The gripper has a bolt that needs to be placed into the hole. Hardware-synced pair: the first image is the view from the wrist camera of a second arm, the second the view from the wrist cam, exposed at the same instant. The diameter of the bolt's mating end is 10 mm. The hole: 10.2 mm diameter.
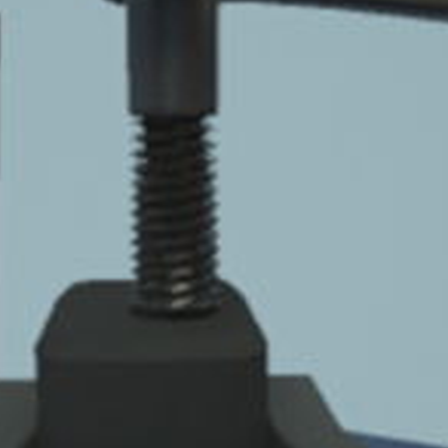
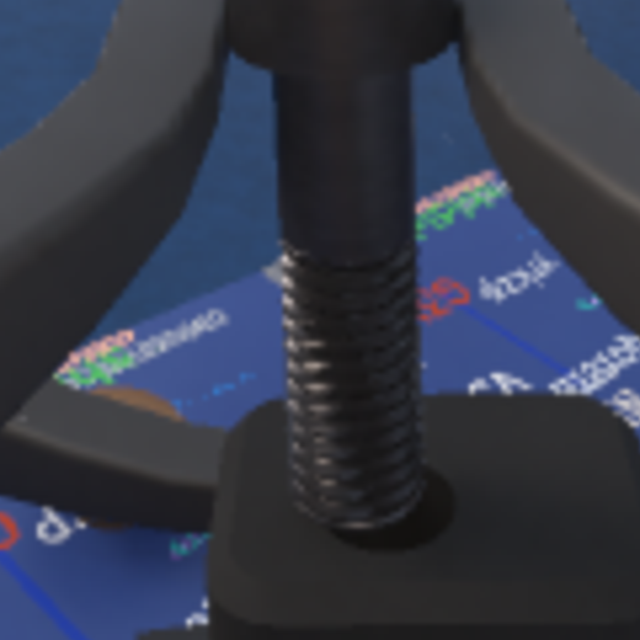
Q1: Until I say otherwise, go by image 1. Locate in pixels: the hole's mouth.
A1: x=173, y=310

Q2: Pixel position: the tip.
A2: x=175, y=302

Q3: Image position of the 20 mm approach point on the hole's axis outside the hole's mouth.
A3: x=170, y=131

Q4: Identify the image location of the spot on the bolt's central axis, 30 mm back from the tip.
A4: x=172, y=21

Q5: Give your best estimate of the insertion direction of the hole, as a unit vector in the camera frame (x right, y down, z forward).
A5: [0.02, 0.98, 0.17]

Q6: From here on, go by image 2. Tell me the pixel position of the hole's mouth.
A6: x=386, y=502

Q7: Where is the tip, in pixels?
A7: x=357, y=488

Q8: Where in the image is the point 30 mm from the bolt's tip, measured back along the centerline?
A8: x=343, y=105

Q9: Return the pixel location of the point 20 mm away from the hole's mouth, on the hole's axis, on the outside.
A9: x=379, y=253

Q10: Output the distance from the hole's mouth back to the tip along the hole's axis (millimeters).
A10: 1.4 mm

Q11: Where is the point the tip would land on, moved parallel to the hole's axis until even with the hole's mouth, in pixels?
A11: x=357, y=505

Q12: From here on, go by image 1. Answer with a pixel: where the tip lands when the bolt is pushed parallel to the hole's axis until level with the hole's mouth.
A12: x=176, y=314

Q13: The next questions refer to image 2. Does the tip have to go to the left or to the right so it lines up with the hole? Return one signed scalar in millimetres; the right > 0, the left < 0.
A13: 2.1

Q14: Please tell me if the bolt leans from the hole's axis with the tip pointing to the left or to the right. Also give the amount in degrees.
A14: 0°

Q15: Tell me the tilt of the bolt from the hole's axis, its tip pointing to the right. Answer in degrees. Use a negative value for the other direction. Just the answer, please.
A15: 0

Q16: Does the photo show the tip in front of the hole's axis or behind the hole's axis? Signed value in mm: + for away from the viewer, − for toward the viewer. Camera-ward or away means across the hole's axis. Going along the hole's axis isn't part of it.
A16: -0.2

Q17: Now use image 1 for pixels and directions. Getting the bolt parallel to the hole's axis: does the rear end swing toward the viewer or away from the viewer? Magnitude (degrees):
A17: 0°

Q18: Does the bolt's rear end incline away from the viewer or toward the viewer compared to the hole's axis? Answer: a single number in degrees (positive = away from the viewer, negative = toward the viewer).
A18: 0
